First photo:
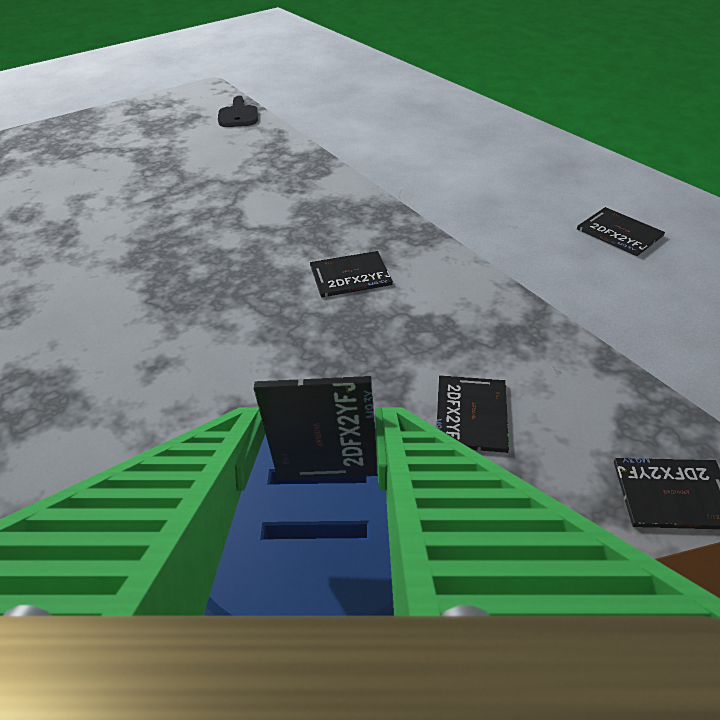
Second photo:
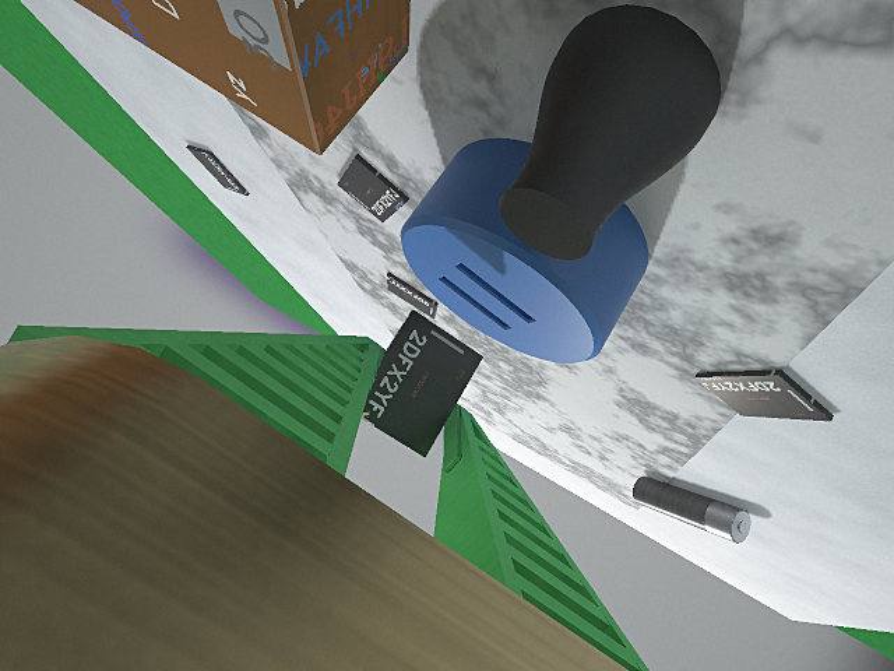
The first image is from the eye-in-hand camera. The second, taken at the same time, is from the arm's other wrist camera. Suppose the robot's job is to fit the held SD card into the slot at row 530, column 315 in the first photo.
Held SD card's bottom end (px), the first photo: (328, 474)
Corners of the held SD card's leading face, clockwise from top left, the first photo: (278, 473), (378, 469), (378, 476), (277, 480)
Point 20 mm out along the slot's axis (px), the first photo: (309, 483)
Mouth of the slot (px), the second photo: (495, 293)
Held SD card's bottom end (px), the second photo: (447, 333)
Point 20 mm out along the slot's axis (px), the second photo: (457, 352)
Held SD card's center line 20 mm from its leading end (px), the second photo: (410, 395)
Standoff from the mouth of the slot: 15.9 mm
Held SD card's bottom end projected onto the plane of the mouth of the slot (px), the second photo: (477, 288)
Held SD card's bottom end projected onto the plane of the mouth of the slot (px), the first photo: (331, 511)
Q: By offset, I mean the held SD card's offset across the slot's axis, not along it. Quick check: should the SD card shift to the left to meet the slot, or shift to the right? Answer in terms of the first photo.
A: It should shift to the left.
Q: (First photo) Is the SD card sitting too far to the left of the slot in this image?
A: No
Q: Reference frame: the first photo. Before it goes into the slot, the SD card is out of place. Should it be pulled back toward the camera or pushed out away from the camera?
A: Pulled back
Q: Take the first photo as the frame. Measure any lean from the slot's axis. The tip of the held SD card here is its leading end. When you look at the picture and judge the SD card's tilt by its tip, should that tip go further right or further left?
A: The tip should go further left.
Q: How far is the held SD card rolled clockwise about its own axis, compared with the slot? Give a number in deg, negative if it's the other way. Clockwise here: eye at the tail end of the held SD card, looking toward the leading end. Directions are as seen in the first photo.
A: 0.0
